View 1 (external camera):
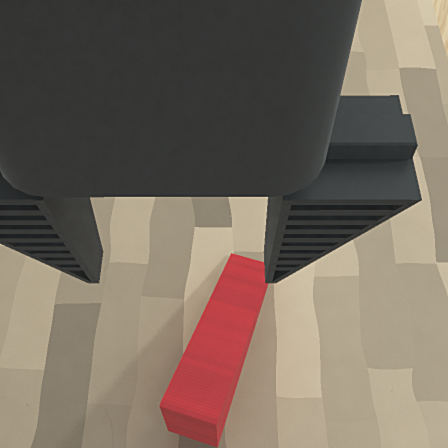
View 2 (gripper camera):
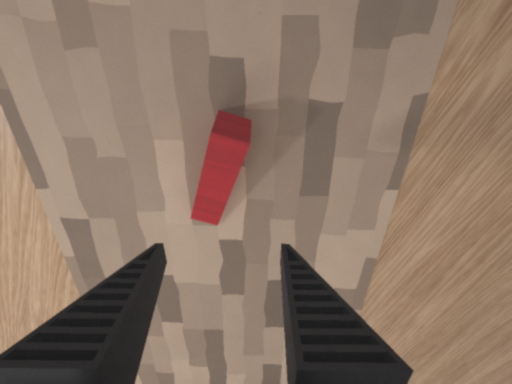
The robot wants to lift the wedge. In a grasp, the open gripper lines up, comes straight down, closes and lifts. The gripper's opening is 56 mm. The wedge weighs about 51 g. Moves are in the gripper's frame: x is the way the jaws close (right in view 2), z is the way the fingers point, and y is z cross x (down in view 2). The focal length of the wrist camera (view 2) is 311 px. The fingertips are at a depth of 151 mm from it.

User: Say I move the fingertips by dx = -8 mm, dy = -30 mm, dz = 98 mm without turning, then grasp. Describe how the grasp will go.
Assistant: It's held firmly, and lifts cleanly.
